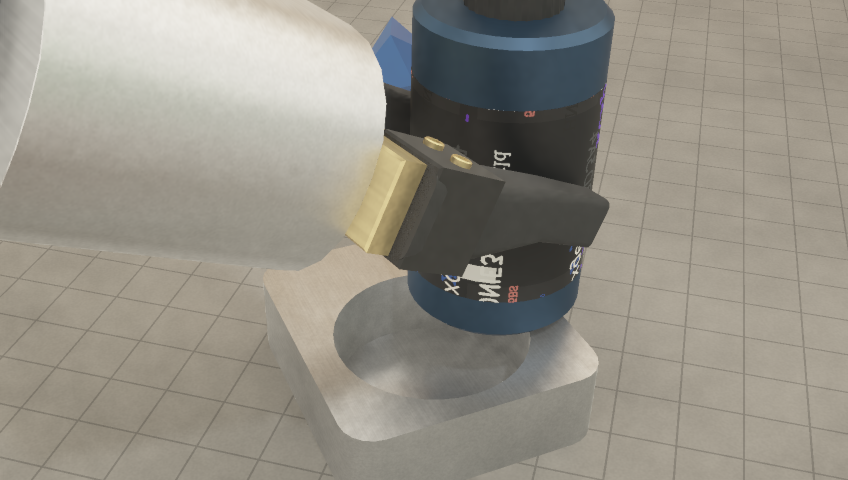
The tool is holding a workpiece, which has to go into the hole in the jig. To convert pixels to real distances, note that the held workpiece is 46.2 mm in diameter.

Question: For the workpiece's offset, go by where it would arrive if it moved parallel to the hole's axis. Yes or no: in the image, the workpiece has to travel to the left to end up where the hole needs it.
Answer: Yes
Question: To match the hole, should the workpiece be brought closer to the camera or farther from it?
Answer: Closer
